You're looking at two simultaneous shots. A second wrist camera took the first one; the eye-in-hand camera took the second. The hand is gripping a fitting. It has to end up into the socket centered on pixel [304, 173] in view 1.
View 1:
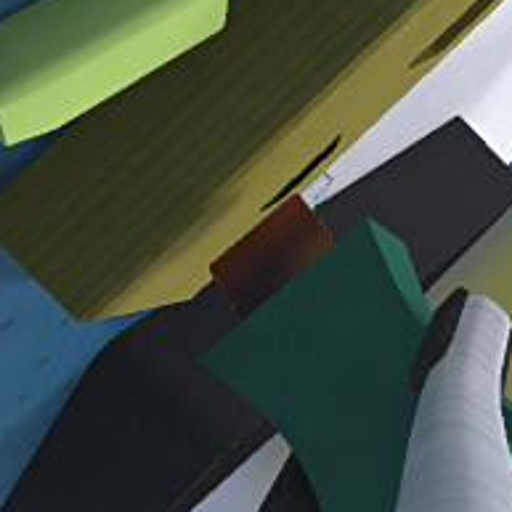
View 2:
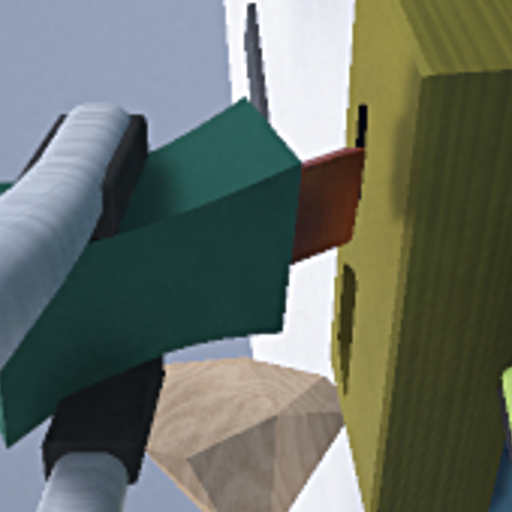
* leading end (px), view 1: [259, 233]
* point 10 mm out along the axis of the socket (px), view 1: [340, 210]
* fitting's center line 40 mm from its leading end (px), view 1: [387, 410]
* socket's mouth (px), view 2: [360, 146]
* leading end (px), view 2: [350, 187]
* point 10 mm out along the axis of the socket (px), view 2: [305, 150]
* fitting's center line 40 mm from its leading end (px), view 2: [113, 271]
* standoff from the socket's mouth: 6.6 mm
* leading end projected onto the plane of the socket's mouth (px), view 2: [391, 183]
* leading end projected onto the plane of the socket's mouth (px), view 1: [232, 205]
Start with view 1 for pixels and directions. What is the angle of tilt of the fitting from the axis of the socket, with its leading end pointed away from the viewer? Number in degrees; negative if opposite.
21
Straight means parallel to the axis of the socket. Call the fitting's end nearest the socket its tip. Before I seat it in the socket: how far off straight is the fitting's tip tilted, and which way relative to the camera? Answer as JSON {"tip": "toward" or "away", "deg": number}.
{"tip": "away", "deg": 21}
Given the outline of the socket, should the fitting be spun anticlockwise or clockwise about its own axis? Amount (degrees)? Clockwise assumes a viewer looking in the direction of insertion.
anticlockwise, 1 degree
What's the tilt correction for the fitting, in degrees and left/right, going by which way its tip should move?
6° left
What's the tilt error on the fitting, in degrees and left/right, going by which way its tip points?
6° right
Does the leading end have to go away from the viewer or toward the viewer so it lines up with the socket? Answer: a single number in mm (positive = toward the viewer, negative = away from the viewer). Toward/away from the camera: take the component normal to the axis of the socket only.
-19.1
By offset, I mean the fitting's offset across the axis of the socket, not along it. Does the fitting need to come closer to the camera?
No.
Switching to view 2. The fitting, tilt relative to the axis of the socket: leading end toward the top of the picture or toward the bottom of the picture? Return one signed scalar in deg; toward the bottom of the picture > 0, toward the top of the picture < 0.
-12
